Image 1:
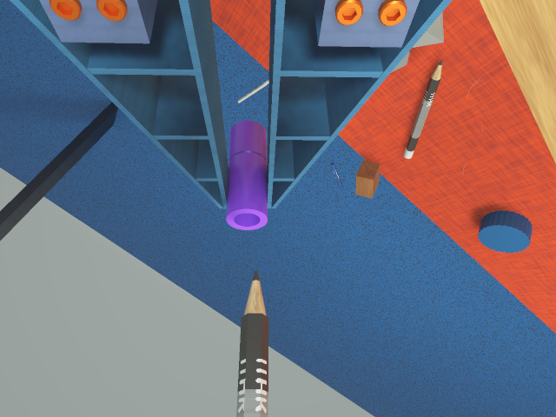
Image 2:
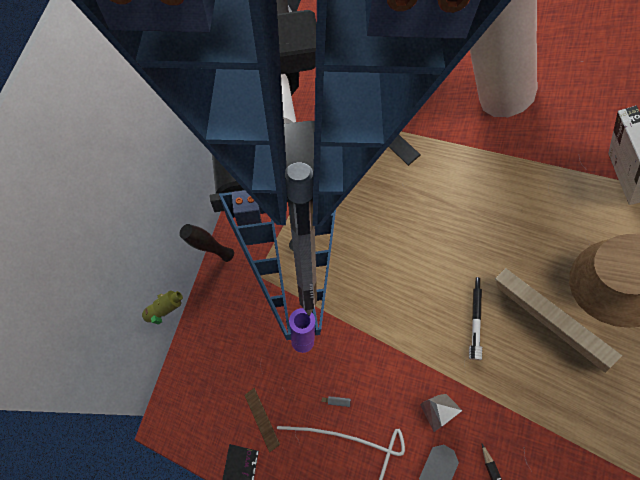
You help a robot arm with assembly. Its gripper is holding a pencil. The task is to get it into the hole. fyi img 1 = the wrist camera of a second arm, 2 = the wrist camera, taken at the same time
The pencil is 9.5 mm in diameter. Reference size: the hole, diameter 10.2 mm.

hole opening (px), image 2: (302, 320)
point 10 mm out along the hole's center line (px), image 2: (302, 315)
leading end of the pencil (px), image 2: (309, 315)

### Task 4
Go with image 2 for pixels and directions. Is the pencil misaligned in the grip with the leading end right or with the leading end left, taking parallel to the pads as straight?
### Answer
right
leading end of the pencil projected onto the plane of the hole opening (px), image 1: (256, 225)
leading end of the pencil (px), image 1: (256, 270)
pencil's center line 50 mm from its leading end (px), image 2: (306, 274)
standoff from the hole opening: 19 mm

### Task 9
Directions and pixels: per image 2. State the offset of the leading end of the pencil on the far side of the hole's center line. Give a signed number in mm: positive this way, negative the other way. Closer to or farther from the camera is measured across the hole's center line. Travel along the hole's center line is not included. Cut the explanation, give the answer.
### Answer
-4

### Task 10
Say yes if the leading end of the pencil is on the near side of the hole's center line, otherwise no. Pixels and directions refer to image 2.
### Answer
yes
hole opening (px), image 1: (247, 220)

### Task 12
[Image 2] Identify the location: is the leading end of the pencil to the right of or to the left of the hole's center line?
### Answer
right
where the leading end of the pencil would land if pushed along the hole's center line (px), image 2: (309, 326)

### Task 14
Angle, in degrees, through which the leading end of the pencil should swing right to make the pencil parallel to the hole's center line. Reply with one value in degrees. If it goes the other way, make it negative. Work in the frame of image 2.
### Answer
-2

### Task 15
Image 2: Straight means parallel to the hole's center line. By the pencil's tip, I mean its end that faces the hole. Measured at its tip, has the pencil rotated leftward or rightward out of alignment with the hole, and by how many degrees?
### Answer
Rightward, 2°
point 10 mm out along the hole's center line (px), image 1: (246, 243)

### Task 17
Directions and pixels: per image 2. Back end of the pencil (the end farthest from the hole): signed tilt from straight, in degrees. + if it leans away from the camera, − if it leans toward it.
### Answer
3°

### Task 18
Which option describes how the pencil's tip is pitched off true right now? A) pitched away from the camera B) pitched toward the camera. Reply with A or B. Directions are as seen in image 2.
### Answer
B
